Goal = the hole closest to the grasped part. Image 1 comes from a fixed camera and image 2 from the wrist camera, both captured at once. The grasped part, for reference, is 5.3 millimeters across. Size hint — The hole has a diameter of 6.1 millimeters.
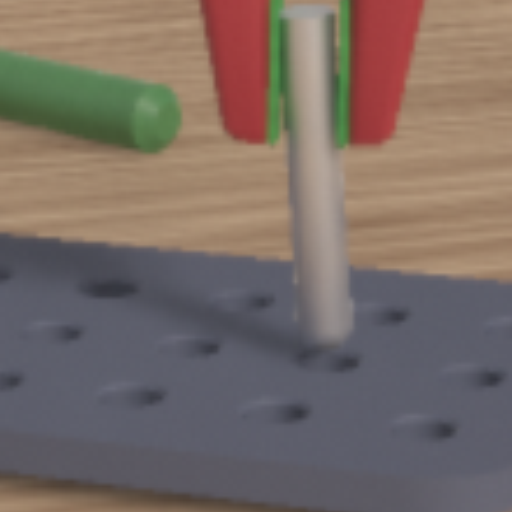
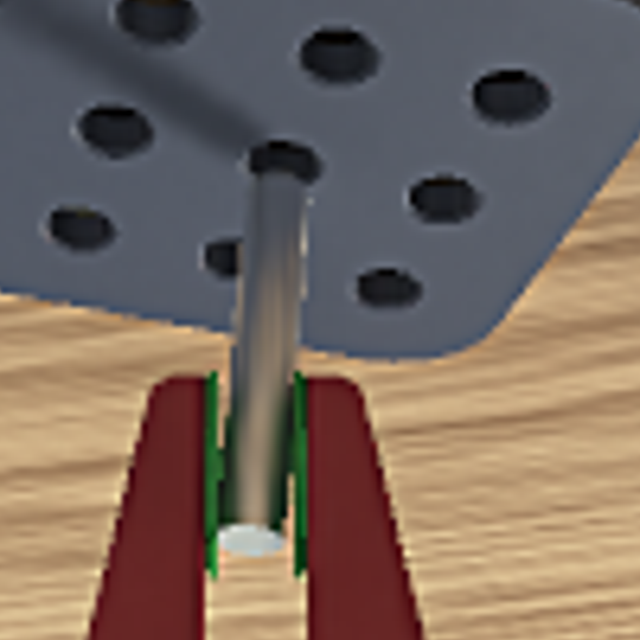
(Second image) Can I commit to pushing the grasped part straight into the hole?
No. Tilt the grasped part's rear end 2.2° to the right, pivoting on its tip. Then guide it straight in.
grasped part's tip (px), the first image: (325, 349)
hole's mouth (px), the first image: (327, 360)
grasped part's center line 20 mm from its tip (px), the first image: (314, 151)
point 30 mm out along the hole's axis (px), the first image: (322, 59)
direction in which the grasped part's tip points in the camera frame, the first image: [0.05, 0.94, 0.34]
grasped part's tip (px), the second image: (279, 175)
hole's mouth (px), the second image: (282, 167)
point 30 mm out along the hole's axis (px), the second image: (271, 482)
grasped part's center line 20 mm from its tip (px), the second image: (262, 381)
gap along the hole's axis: 0.0011 m
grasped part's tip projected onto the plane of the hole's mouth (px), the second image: (279, 165)
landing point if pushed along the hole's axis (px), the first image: (325, 359)
